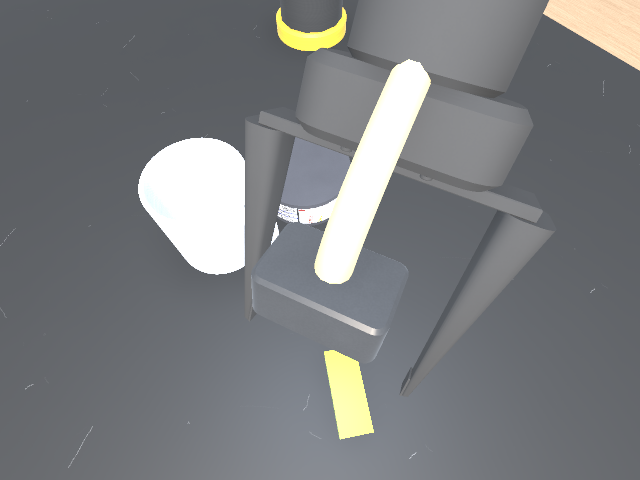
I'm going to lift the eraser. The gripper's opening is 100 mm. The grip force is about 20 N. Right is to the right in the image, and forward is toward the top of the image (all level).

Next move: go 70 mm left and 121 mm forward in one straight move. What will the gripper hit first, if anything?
The mug
